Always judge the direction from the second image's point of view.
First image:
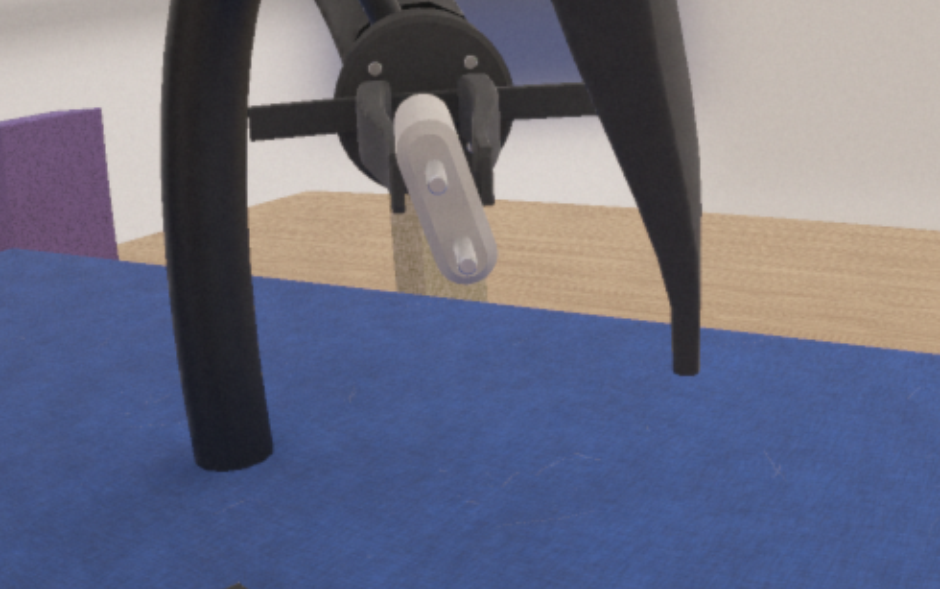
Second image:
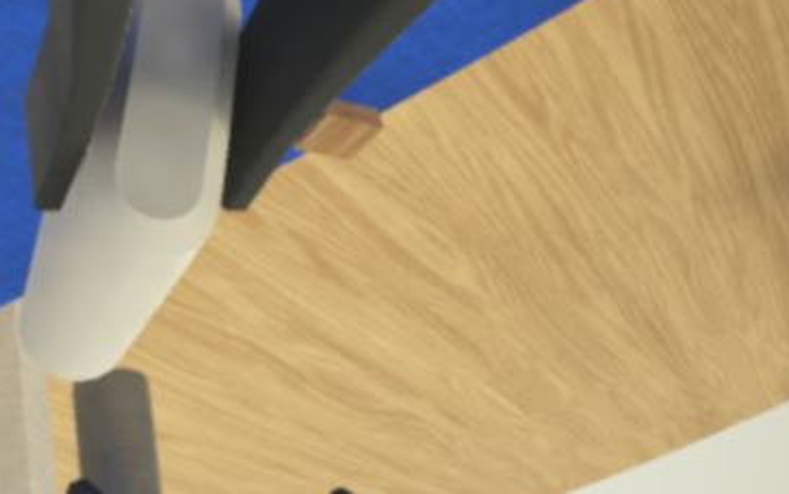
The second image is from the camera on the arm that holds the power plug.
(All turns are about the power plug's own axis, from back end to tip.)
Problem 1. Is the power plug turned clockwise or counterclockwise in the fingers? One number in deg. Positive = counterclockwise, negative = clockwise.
-16

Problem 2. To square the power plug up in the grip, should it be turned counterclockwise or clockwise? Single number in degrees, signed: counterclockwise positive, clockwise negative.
+16
